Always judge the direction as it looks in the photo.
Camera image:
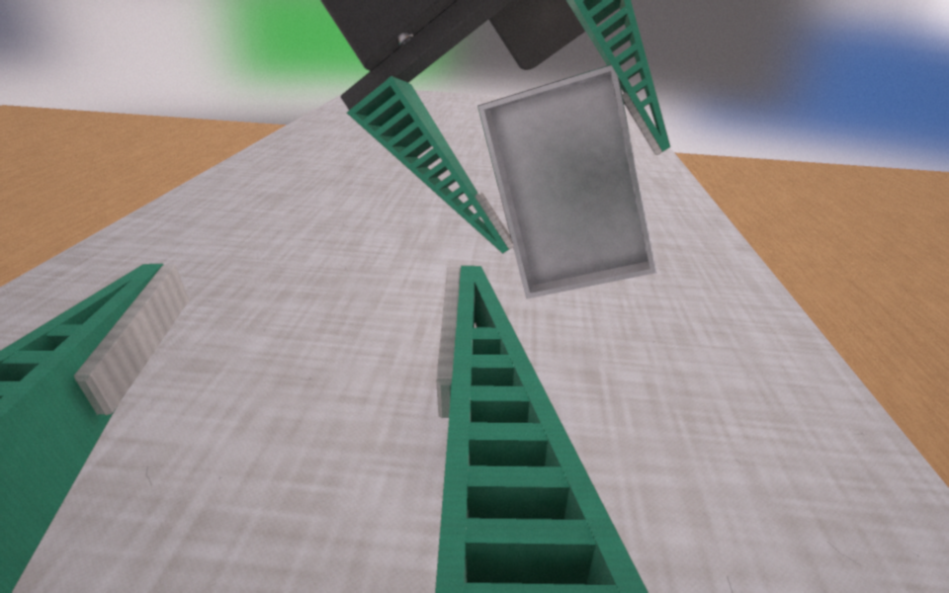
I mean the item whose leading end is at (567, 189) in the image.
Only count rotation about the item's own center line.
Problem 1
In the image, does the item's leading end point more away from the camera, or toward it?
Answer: Toward

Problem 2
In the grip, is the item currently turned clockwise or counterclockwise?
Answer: Clockwise
